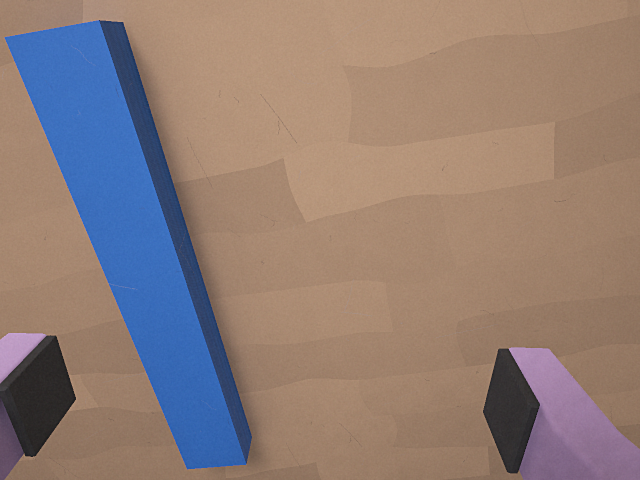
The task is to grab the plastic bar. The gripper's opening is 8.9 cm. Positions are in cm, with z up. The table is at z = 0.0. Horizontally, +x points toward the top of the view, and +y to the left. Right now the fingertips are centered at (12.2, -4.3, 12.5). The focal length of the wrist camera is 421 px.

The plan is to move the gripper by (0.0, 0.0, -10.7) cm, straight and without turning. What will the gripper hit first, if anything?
Nothing

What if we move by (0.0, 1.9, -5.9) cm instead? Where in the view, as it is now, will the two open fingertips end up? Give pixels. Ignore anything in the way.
(110, 244) and (372, 251)

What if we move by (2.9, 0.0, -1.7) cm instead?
(77, 211) and (486, 221)

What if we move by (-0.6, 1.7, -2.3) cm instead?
(61, 324) and (393, 333)

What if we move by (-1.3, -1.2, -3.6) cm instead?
(186, 318) and (483, 326)

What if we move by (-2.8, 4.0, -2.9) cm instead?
(16, 369) and (307, 377)
